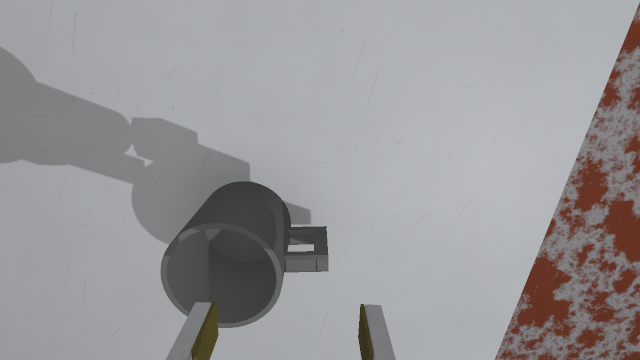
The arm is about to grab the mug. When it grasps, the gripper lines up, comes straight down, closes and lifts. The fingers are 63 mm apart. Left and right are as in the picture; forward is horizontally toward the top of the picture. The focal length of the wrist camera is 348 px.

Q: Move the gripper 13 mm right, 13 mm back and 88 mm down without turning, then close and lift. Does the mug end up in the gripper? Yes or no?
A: Yes

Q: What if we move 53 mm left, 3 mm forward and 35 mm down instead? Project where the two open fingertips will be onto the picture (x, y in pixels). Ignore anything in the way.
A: (135, 269) and (253, 271)

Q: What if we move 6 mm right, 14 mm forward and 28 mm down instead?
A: (240, 257) and (364, 259)

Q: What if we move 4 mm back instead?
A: (218, 326) and (358, 327)

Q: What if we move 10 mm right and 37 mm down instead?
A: (254, 271) and (369, 273)
